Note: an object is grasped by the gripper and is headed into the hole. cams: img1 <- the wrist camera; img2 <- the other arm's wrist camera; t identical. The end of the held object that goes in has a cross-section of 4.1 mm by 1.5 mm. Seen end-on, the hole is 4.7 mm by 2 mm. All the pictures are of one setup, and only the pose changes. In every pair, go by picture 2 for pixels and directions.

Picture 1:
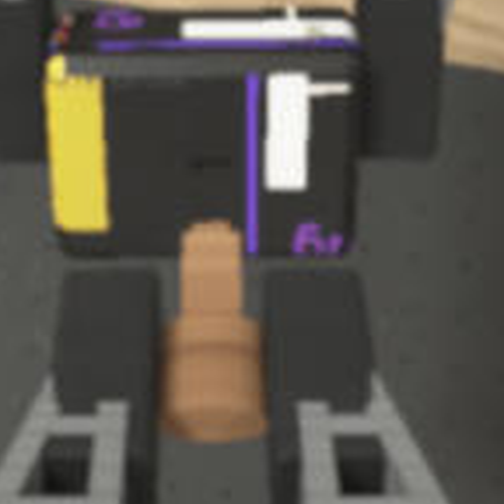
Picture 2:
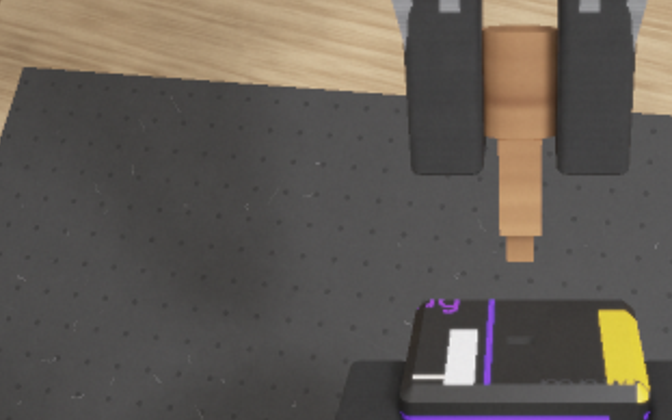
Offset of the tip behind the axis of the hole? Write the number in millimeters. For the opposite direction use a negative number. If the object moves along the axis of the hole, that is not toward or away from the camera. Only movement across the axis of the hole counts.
0
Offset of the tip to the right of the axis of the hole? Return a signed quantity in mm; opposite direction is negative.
0
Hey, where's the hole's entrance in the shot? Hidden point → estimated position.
(520, 340)
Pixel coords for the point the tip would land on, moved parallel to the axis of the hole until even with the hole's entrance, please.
(520, 340)

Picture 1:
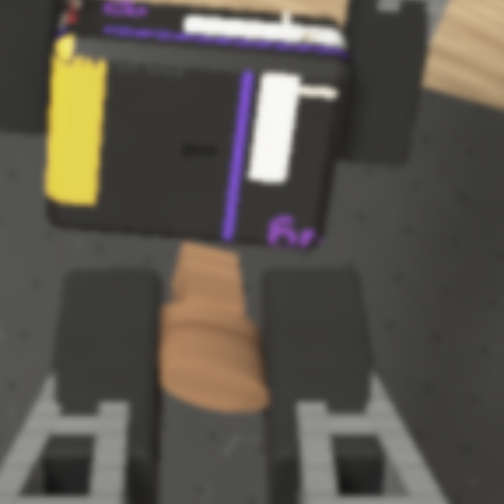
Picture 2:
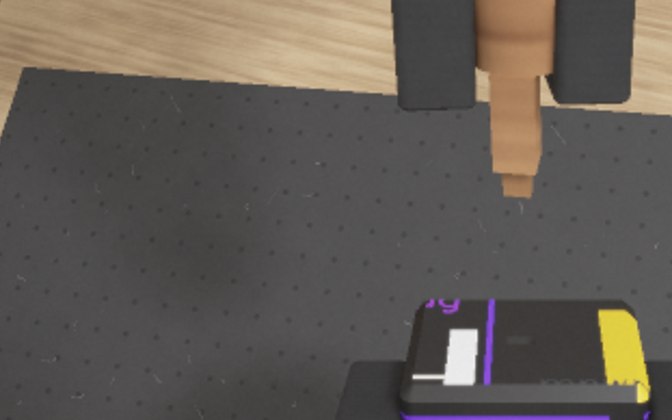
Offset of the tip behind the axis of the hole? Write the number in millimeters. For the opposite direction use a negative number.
-1
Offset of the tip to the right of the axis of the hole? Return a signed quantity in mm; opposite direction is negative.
0
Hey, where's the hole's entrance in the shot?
(520, 340)
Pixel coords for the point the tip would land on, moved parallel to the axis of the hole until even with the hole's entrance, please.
(518, 344)

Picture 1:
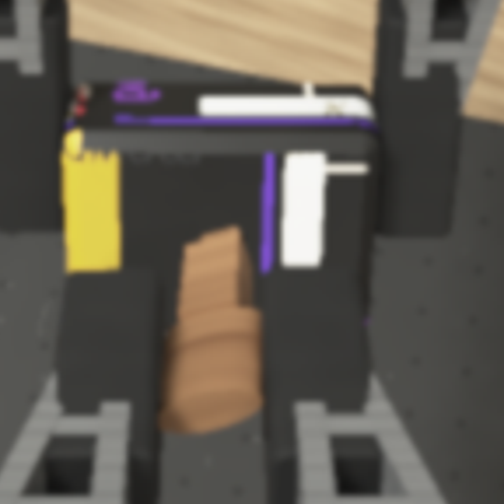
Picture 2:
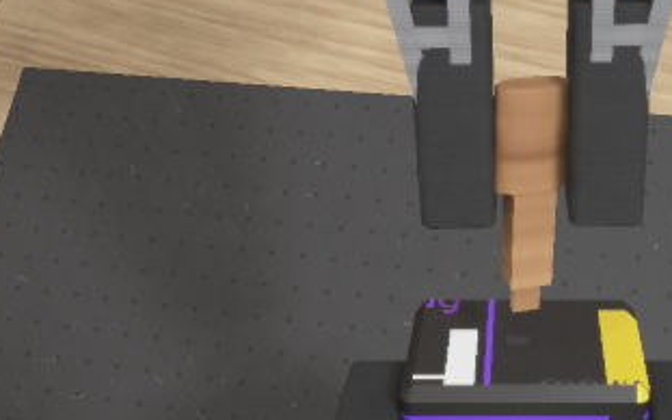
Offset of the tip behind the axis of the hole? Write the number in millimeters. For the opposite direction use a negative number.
-7
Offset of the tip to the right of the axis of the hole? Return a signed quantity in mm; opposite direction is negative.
1
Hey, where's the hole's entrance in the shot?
(520, 340)
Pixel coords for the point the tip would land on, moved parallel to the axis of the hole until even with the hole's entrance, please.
(524, 364)

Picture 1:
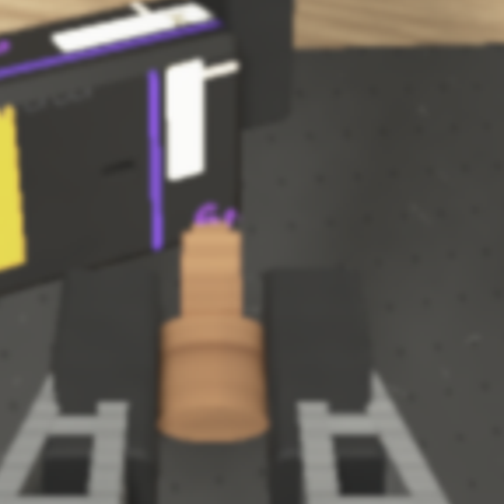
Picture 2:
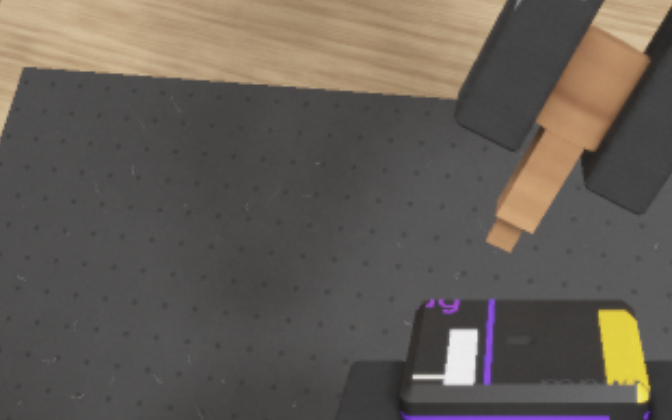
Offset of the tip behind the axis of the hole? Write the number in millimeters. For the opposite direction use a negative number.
0
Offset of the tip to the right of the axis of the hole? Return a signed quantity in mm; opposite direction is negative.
-3
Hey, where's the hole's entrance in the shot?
(520, 340)
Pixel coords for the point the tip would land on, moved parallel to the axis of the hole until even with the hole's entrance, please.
(499, 340)

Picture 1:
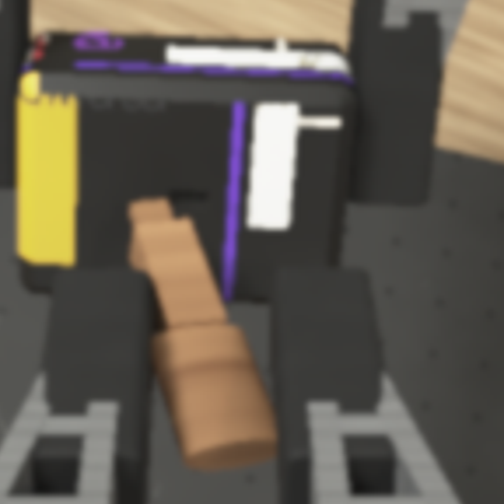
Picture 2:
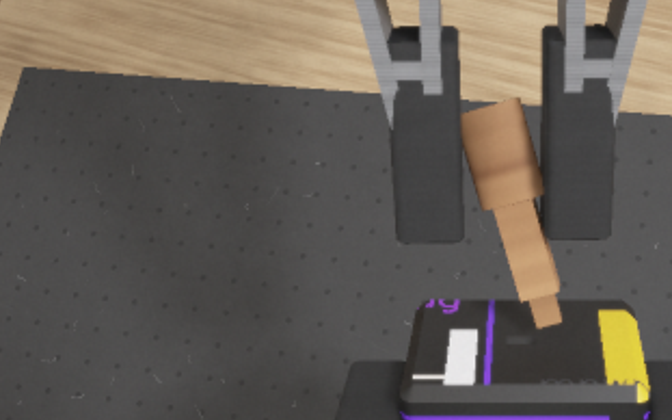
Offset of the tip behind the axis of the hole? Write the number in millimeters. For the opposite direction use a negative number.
-1
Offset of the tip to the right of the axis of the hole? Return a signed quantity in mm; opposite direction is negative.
5
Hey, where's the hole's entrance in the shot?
(520, 340)
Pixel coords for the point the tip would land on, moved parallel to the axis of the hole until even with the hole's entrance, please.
(549, 342)

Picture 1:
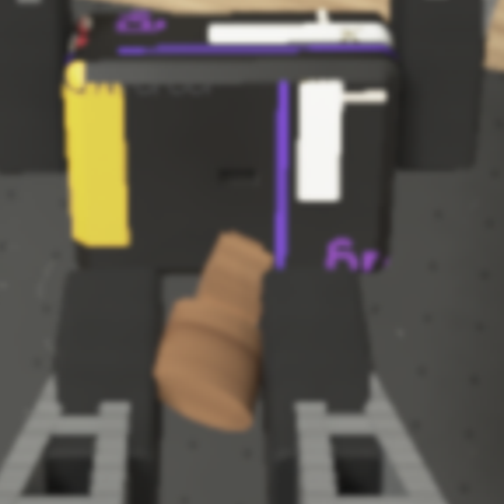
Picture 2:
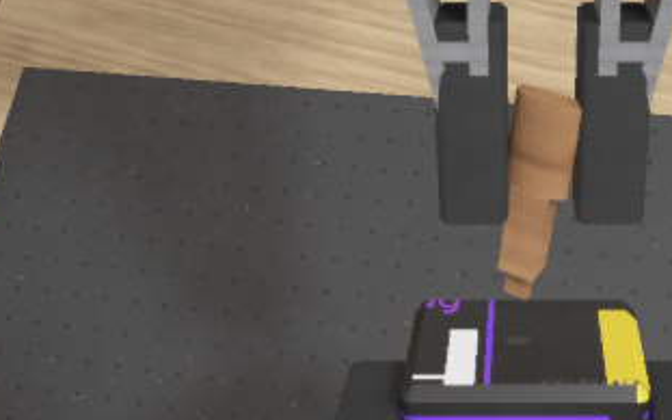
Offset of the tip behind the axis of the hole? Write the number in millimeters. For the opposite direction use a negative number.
6
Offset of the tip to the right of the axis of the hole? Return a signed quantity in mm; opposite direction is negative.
-1
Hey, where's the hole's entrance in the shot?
(520, 340)
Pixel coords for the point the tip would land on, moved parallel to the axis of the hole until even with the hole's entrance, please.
(517, 321)
